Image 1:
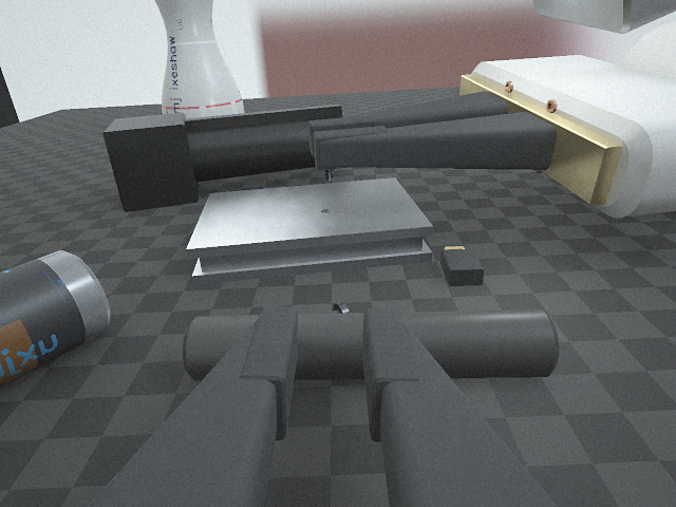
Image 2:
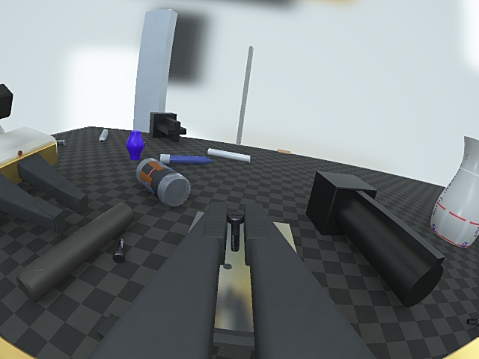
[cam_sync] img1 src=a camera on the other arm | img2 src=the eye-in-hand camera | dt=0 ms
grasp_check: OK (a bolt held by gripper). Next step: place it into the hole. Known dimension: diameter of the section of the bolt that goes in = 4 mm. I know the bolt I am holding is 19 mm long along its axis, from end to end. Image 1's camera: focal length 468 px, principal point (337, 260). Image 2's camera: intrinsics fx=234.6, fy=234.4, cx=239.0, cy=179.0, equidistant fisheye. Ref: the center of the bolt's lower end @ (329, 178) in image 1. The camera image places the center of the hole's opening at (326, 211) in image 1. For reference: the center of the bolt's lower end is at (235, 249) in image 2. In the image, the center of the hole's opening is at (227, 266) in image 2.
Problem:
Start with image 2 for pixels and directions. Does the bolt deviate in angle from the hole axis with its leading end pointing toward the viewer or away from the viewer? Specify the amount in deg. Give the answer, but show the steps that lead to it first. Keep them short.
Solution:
Leading end at (235, 249)
10 mm back along its center line: (235, 232)
If it were straight, that would be at (237, 232)
The difference has a component of 0.1 px toward the viewer
At about 1.17 px/mm, that's 0.1 / 1.17 = 0.1 mm
Its top leans asin(0.1 / 10) = 1° that way, so its leading end points away from the viewer
Final answer: 1 degree away
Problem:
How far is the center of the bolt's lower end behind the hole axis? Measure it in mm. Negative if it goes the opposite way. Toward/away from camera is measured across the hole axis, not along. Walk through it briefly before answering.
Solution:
Image 2: leading end at (235, 249), hole at (227, 266)
Image 1: leading end at (329, 178), hole at (326, 211)
Let g be the gap along the axis, d the offset away from image 2's camera, and s the offset to the right in image 2
s ≈ 2.5 mm
In image 2 it looks 8.4 mm out along the axis: 0.76 g + 0.65 d - 0.01 s = 8.4
In image 1 it looks 2.2 mm across the axis (right is positive): -1.0 d - 0.06 s = 2.2
Solving: g = 13.1 mm, d = -2.4 mm
Final answer: -2.4
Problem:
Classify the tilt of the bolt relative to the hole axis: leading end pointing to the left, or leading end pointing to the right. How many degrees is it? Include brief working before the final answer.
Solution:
Leading end at (235, 249)
10 mm back along its center line: (235, 232)
If it were straight, that would be at (237, 232)
The difference has a component of 2.4 px to the left
At about 2.22 px/mm, that's 2.4 / 2.22 = 1.1 mm
Its top leans asin(1.1 / 10) = 6° that way, so its leading end points to the right
Final answer: 6 degrees right
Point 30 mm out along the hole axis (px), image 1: (321, 140)
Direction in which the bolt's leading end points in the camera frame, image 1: [0.04, 0.84, 0.54]
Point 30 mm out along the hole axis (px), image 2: (234, 215)
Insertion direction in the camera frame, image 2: [-0.13, 0.93, 0.33]
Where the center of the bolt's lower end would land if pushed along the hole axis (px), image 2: (232, 270)
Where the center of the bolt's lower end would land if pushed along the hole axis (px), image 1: (331, 208)
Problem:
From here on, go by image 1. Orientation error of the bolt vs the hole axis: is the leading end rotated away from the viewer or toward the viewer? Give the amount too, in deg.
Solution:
Unclear from this view: somewhere between 3 degrees away and 31 degrees away. A closer look or another angle would help.
